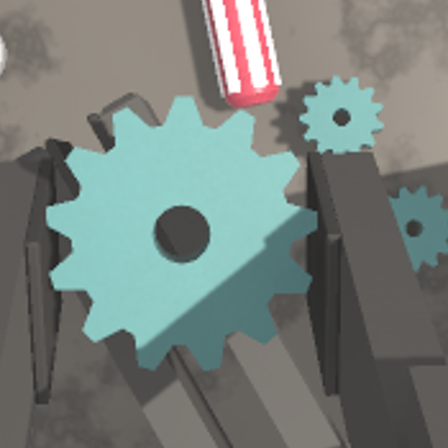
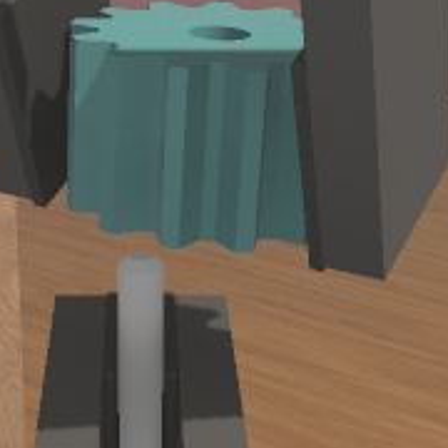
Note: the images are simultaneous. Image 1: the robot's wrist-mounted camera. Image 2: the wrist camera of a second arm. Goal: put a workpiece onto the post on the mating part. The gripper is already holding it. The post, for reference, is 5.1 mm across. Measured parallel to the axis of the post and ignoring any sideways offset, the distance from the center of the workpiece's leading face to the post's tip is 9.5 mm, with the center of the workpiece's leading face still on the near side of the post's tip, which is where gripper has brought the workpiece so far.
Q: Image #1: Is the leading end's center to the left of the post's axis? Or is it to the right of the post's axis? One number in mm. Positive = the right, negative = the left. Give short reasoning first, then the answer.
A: Leading end at (181, 229), post at (99, 191)
Gap along the axis ≈ 9.5 mm
Pushed straight on, it lands at (184, 227)
Its miss has a component of 85.1 px to the right
Scale that way ≈ 8.07 px/mm
Offset = 85.1 / 8.07 = 10.5 mm
So: 10.5

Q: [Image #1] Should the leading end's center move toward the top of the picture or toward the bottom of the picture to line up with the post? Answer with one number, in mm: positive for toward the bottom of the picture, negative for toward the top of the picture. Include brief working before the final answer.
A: Leading end at (181, 229), post at (99, 191)
Gap along the axis ≈ 9.5 mm
Pushed straight on, it lands at (184, 227)
Its miss has a component of 35.8 px toward the bottom of the picture
Scale that way ≈ 8.13 px/mm
Offset = 35.8 / 8.13 = 4.4 mm
So: -4.4

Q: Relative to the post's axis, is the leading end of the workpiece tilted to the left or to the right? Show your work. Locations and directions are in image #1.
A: Leading end at (181, 229)
10 mm back along its center line: (181, 232)
If it were straight, that would be at (177, 232)
The difference has a component of 4.2 px to the right
At about 9.01 px/mm, that's 4.2 / 9.01 = 0.5 mm
Its rear end leans asin(0.5 / 10) = 3° that way, so its leading end points to the left
So: left
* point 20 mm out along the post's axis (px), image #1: (82, 192)
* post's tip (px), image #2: (140, 256)
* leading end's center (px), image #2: (209, 199)
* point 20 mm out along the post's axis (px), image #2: (140, 76)
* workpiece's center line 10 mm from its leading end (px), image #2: (215, 104)
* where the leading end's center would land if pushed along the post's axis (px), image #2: (207, 286)
